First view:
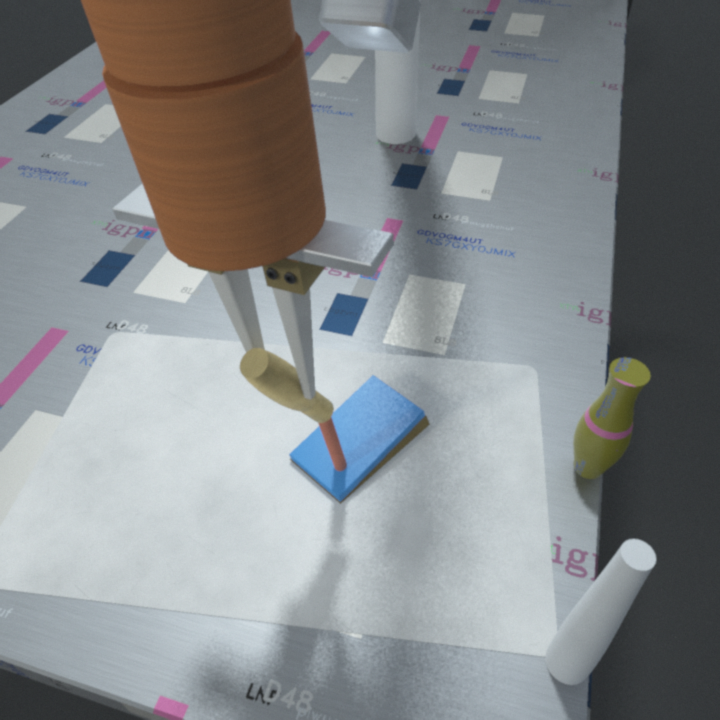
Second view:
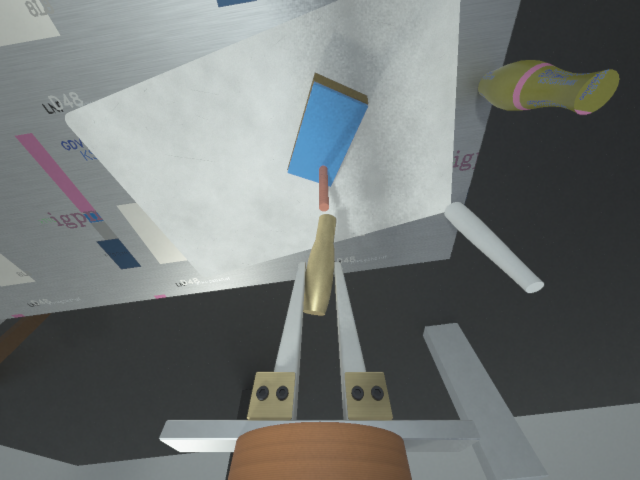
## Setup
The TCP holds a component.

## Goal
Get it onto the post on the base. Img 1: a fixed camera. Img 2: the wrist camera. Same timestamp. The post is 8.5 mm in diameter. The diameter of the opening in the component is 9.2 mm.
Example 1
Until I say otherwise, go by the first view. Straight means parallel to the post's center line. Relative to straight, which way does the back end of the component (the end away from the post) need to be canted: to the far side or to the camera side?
Far side

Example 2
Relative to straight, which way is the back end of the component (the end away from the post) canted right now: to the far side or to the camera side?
Camera side

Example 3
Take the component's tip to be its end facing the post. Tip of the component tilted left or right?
Right

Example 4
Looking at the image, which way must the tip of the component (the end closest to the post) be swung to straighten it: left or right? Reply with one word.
left

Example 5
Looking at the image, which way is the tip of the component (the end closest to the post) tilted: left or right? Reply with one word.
right

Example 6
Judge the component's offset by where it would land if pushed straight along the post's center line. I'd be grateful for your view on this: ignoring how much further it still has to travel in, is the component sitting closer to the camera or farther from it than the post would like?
closer

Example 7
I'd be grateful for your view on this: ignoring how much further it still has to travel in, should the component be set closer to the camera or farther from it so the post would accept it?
farther
